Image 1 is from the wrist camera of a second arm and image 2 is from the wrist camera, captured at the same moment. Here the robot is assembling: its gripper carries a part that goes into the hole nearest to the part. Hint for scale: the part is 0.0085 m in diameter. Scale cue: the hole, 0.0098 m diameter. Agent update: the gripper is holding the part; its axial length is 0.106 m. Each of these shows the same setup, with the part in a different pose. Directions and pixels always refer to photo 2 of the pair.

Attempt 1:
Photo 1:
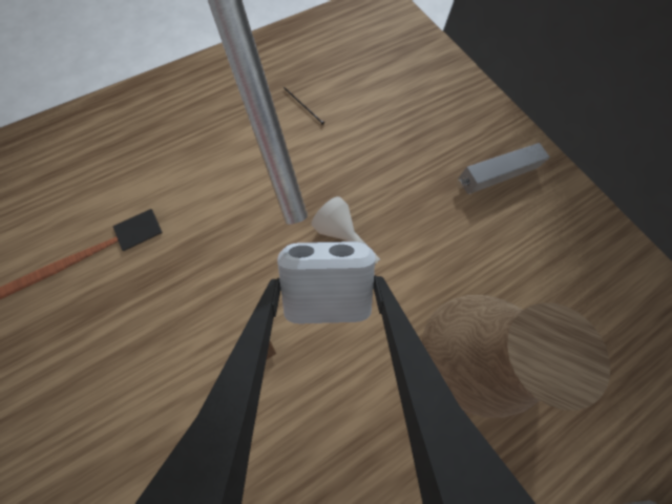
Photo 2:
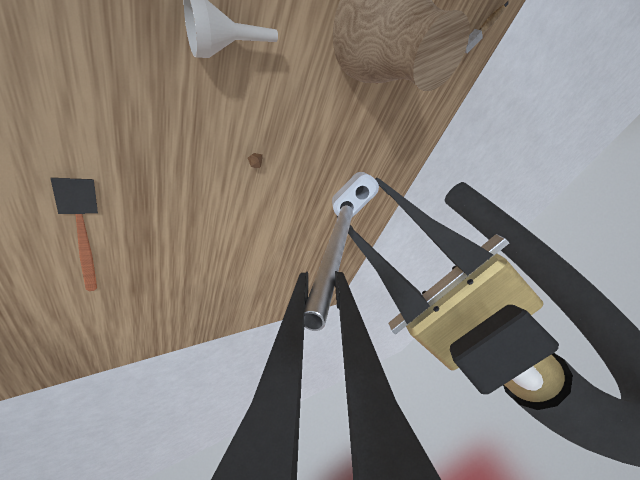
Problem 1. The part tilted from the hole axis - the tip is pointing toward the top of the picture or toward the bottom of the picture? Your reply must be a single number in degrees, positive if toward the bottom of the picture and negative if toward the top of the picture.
-8

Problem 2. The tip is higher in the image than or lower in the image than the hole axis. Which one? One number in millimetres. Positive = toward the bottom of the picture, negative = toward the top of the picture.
0.0

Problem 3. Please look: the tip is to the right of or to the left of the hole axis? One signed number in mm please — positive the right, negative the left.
-1.4
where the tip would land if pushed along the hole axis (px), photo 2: [344, 207]

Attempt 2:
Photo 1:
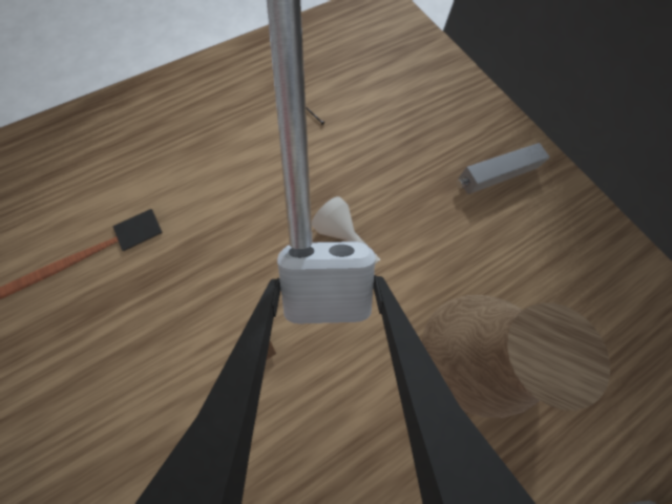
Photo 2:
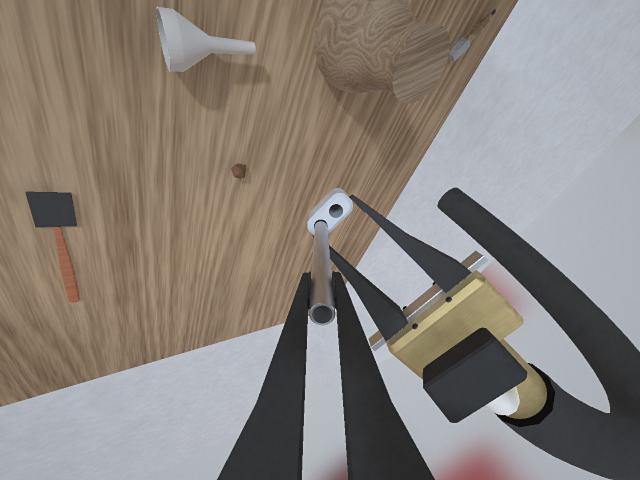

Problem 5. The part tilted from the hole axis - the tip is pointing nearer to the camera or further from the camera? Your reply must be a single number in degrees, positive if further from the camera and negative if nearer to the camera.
0

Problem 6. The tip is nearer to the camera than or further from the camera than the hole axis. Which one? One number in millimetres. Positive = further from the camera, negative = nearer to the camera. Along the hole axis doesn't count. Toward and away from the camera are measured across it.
0.0

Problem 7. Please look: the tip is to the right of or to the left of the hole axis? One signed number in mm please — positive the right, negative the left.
0.0
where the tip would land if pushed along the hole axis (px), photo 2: [320, 226]

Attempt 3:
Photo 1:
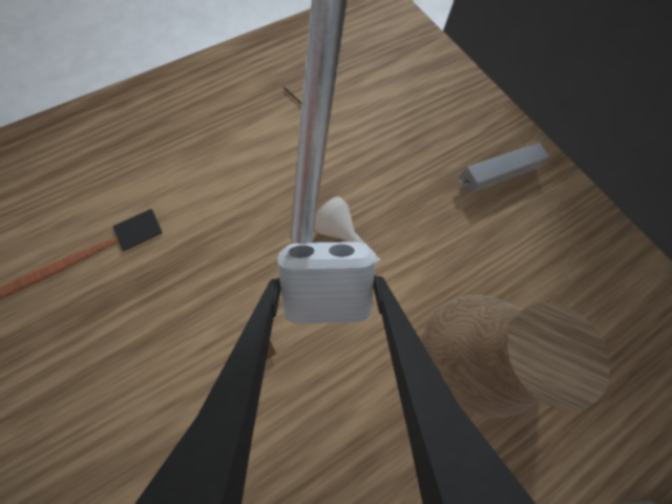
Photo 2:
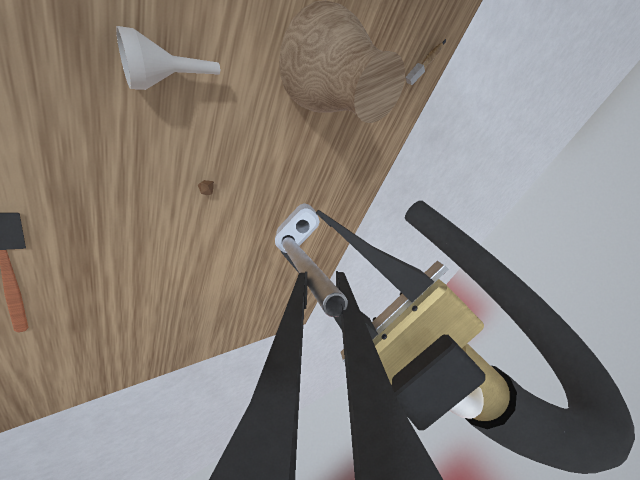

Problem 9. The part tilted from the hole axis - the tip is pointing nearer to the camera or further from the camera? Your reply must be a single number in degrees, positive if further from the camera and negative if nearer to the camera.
5

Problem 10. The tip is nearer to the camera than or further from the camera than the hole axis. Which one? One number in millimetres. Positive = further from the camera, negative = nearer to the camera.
-0.3

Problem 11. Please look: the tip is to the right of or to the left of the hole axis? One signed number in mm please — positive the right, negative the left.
0.0
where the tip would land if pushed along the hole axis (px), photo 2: [288, 241]

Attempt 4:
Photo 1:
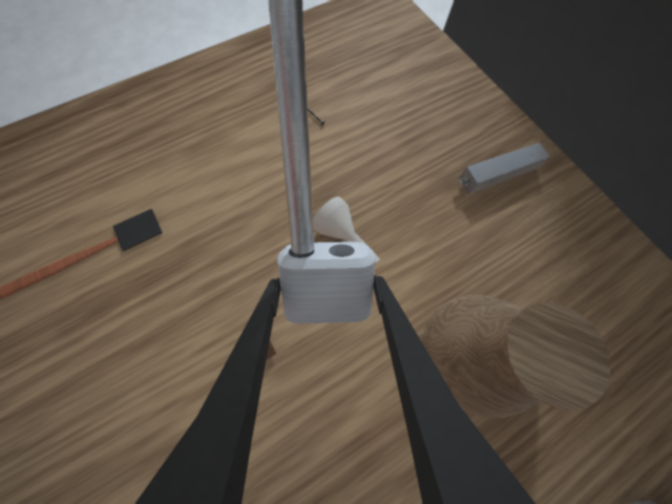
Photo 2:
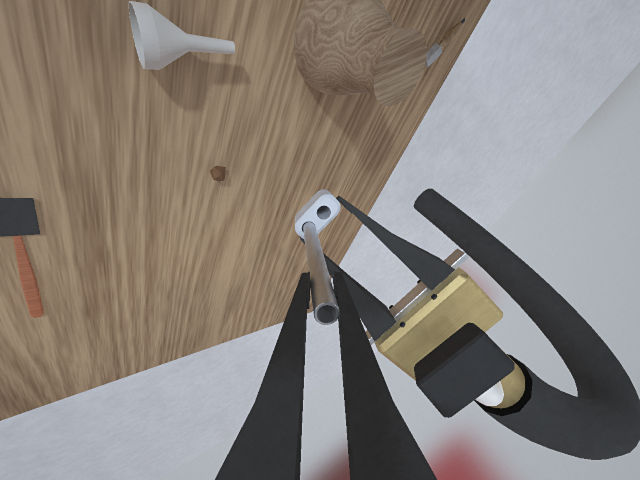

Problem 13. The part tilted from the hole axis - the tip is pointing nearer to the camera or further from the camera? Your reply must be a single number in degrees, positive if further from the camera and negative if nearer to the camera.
0

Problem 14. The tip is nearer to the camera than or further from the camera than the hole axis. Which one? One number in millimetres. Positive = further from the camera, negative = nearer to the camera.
-0.3

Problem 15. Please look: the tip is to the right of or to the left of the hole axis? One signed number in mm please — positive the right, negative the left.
0.4
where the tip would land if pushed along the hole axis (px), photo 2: [309, 227]
